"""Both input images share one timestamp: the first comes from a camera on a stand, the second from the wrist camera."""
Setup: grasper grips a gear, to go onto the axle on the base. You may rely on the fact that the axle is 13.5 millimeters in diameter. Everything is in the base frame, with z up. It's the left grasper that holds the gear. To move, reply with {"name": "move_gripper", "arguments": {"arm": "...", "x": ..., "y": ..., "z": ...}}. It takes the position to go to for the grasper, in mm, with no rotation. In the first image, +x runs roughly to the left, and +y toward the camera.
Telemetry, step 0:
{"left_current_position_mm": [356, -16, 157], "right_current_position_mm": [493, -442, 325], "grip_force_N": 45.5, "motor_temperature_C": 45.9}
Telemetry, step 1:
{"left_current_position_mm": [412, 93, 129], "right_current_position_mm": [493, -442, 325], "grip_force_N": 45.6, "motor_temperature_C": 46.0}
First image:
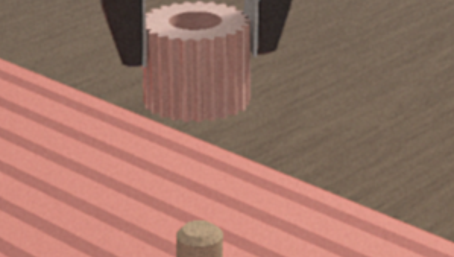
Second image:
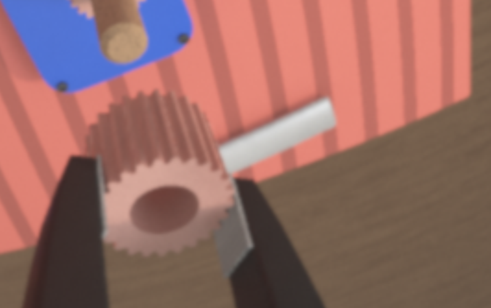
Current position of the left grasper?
[412, 93, 129]

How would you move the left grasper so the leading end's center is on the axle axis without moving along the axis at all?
{"name": "move_gripper", "arguments": {"arm": "left", "x": 412, "y": 93, "z": 129}}

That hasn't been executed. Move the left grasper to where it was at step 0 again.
{"name": "move_gripper", "arguments": {"arm": "left", "x": 356, "y": -16, "z": 157}}
